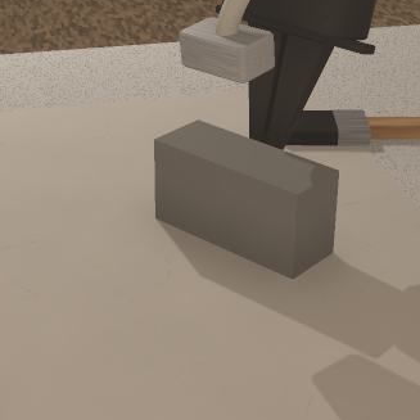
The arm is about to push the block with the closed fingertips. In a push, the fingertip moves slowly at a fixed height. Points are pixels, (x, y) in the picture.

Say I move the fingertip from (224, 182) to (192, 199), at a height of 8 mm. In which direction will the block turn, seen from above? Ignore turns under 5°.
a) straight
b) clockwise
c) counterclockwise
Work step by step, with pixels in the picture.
In the picture, it goes mostly left.
The center of mass is at (242, 195). Projected to the push's height, it's at (242, 224).
The push's line passes above the center of mass.
Pushing left, above the center of mass, turns it counterclockwise.
Answer: c
